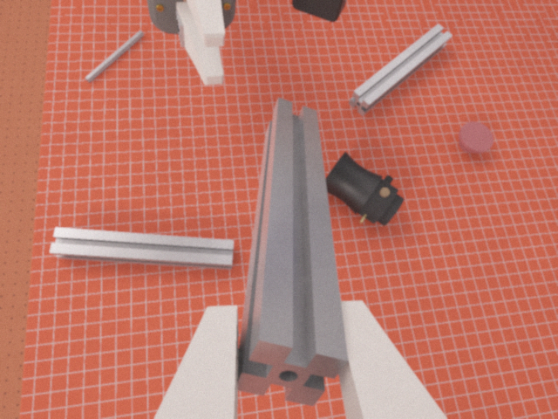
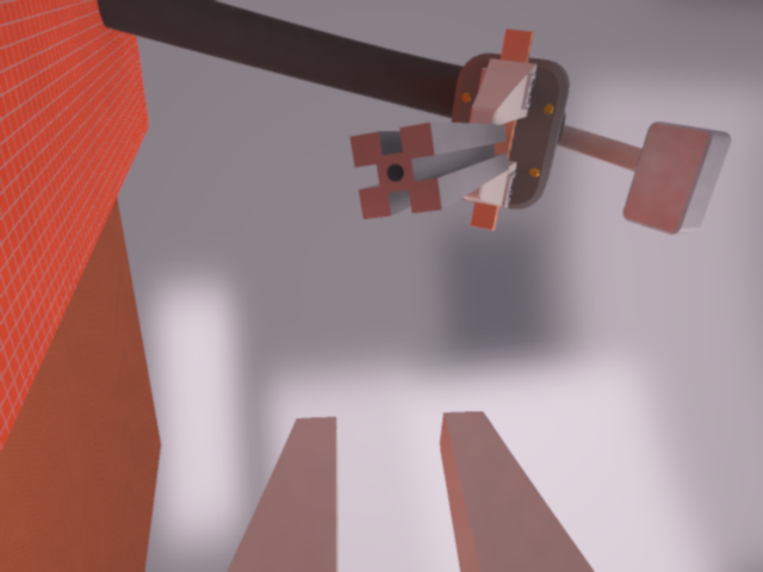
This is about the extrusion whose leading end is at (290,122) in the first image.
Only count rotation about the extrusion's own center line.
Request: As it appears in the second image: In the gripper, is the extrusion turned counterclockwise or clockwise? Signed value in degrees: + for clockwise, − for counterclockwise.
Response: -18
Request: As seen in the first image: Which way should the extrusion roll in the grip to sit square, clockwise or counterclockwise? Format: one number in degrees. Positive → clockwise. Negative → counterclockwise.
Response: -18
